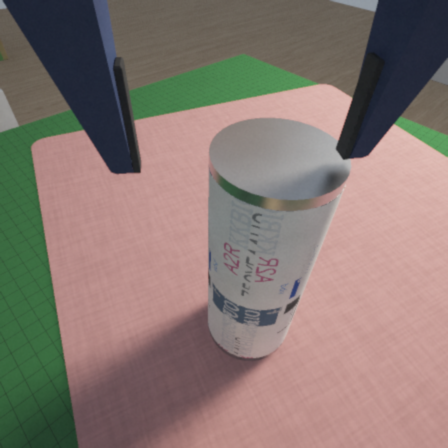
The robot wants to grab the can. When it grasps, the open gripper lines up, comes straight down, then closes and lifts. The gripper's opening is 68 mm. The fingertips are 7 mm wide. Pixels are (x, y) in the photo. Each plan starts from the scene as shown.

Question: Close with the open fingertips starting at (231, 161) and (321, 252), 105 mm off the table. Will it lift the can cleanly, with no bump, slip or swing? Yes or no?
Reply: Yes

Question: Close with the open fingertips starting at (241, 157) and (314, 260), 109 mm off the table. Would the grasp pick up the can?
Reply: Yes

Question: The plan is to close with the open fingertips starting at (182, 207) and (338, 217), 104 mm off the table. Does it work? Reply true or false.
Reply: true

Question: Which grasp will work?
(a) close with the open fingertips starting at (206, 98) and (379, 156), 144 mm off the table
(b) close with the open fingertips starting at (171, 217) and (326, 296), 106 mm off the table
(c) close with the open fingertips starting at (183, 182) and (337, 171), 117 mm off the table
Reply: (c)

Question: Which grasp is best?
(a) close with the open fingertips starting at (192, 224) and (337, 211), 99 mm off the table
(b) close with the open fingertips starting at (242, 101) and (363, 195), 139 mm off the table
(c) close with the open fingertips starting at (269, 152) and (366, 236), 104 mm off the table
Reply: (a)

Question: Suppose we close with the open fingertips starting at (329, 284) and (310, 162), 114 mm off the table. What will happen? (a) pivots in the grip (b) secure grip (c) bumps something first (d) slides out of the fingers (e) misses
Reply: d

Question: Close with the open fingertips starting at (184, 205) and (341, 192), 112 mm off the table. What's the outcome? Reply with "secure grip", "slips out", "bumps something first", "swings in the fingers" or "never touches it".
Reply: secure grip
